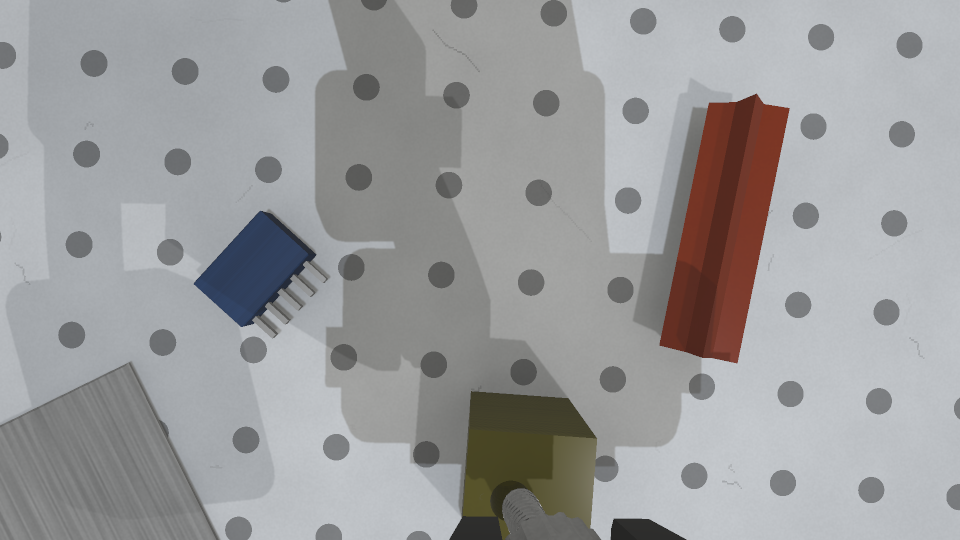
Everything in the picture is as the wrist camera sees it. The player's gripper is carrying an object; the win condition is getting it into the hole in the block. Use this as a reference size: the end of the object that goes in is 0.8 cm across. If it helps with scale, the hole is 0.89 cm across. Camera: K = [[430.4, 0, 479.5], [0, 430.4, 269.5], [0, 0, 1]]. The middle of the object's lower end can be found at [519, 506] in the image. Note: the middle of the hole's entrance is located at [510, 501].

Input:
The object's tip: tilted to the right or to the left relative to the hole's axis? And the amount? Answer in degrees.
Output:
8° left
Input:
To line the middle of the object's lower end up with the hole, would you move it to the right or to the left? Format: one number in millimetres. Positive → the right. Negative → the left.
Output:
-1.7
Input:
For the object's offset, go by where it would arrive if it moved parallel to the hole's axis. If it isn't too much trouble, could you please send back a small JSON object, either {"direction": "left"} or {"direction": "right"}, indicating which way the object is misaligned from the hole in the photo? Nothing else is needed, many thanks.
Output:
{"direction": "right"}
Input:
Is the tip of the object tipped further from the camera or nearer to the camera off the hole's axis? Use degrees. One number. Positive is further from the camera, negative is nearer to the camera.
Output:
2
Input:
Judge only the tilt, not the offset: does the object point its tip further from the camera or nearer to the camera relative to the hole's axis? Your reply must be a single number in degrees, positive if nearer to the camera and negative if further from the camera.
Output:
-2
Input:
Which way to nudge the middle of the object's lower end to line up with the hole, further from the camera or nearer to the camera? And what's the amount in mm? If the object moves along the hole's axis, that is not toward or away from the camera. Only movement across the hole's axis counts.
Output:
0.5 mm nearer
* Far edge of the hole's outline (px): [514, 521]
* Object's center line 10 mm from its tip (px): [532, 532]
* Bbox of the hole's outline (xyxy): [490, 480, 531, 521]
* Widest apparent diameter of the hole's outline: 41 px
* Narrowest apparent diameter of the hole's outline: 41 px
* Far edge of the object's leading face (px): [522, 524]
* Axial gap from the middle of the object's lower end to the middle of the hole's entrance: 1.6 mm
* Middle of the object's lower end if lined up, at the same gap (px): [511, 505]
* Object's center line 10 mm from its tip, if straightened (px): [525, 535]
